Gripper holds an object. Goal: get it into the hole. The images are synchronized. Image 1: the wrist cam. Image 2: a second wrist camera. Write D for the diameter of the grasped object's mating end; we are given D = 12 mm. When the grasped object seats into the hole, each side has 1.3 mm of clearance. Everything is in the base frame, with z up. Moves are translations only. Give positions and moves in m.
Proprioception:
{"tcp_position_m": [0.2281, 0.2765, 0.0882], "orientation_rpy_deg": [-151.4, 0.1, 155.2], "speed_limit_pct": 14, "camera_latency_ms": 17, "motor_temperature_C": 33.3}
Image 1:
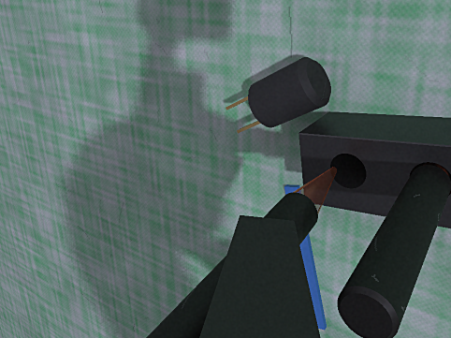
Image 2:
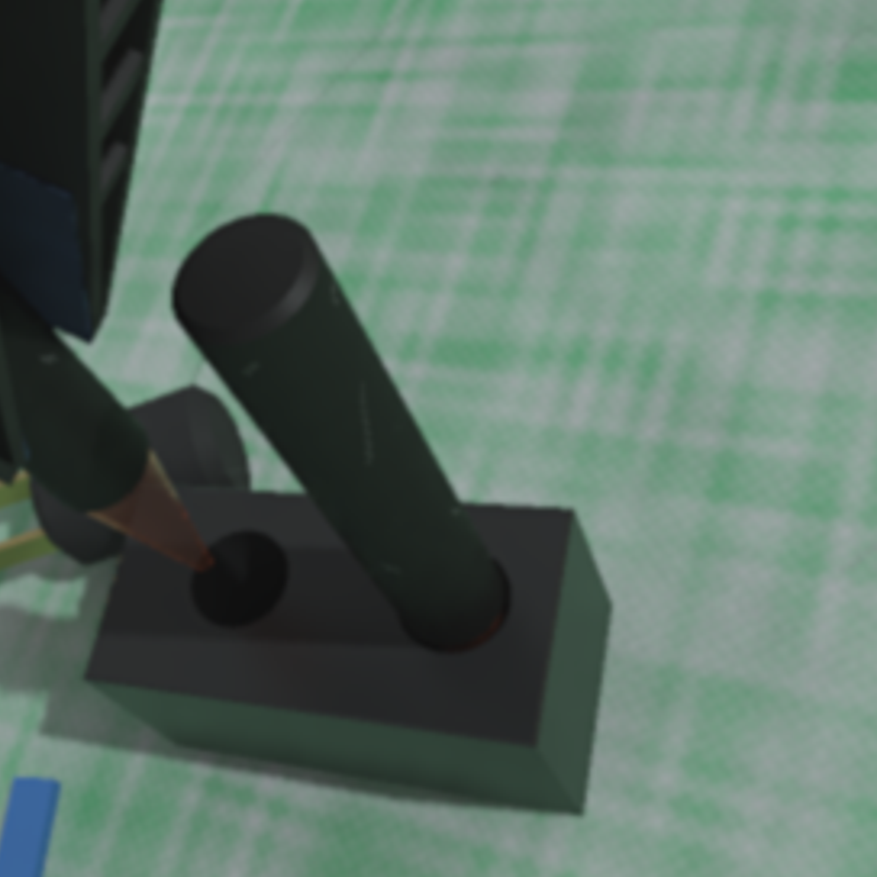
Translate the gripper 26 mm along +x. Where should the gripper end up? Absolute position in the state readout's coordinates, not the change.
[0.2541, 0.2765, 0.0882]
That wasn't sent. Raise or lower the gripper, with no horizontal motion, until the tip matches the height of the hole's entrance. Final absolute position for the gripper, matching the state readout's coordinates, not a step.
[0.2281, 0.2765, 0.0859]
